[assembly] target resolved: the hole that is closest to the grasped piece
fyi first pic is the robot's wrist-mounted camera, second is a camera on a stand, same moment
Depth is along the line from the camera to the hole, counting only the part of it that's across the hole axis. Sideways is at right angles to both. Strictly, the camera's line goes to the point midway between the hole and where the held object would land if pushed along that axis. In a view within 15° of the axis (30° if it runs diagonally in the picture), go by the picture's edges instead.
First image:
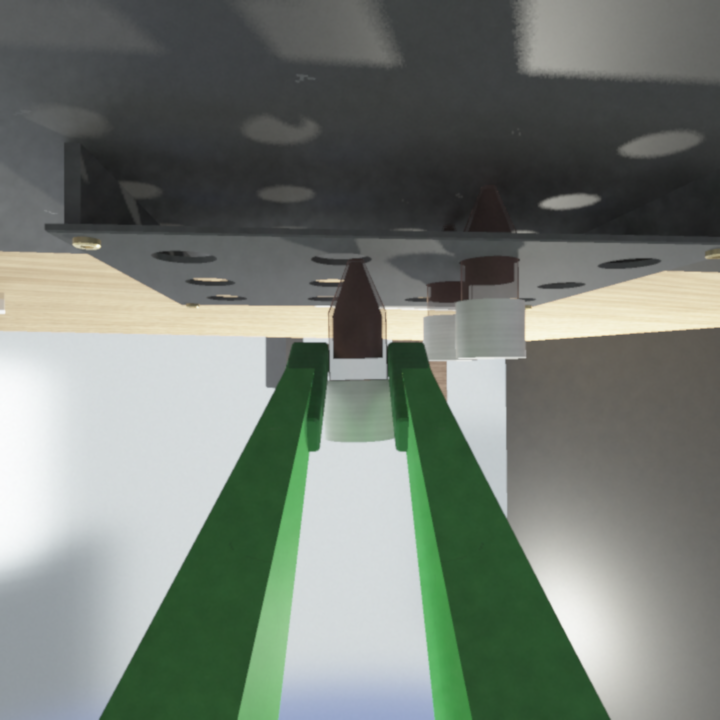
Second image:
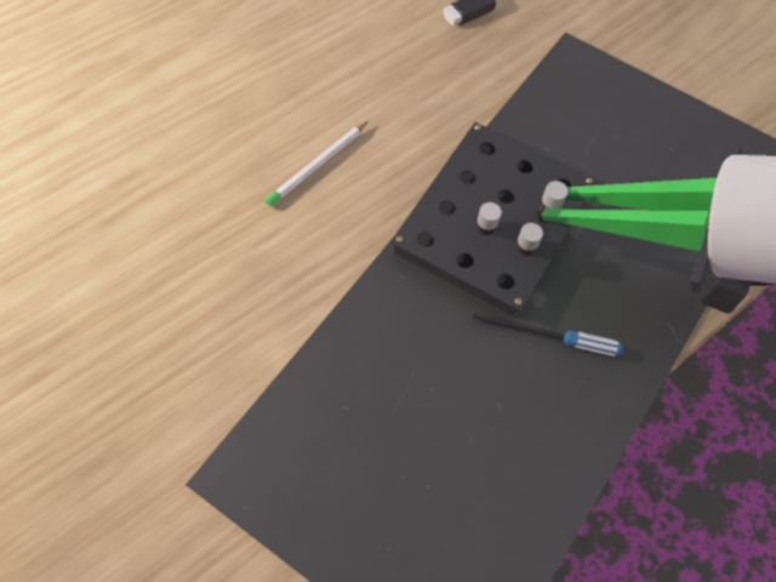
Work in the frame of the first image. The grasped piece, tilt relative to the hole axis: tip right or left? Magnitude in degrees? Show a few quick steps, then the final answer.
Tip at x=355, y=259
30 mm back along its center line: x=358, y=387
If it were straight, that would be at x=356, y=387
The difference has a component of 2.1 px right
At about 4.29 px/mm, that's 2.1 / 4.29 = 0.5 mm
Its tail end leans asin(0.5 / 30) = 1° that way, so its tip points left
Answer: 1 deg left
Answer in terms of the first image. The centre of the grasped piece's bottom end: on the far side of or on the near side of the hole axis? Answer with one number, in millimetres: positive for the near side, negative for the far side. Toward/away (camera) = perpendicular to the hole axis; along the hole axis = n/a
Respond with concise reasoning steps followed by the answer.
The first image: tip at x=355, y=259, hole at x=341, y=259
The second image: tip at x=545, y=219, hole at x=545, y=215
Let g be the gap along the axis, d the offset away from the first image's camera, and s the offset to the right in the first image
s ≈ 3.4 mm
In the first image it looks -0.1 mm out along the axis: 0.98 g + 0.2 d = -0.1
In the second image it looks 1.0 mm across the axis (right is positive): -1.0 d - 0.05 s = 1.0
Solving: g = 0.1 mm, d = -1.2 mm
Answer: +1.2
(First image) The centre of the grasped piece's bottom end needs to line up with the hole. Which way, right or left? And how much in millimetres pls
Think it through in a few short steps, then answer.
Tip at x=355, y=259, hole at x=341, y=259
Gap along the axis ≈ 0.2 mm
Pushed straight in, it lands at x=355, y=258
Its miss has a component of 14.4 px right
Scale that way ≈ 4.25 px/mm
Offset = 14.4 / 4.25 = 3.4 mm
Answer: 3.4 mm left
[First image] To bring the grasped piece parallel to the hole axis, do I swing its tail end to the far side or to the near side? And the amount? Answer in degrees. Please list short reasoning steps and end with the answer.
If it were straight, the grasped piece would be seen about 79° from end-on
It's seen about 79° from end-on
Its tail end leans 79 - 79 = 0°
Answer: 0 deg
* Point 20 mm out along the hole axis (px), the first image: x=342, y=344
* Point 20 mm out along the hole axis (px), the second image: x=550, y=201
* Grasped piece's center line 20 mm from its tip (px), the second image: x=550, y=205
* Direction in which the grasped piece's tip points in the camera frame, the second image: [-0.03, 0.46, 0.89]
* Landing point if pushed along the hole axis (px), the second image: x=545, y=219
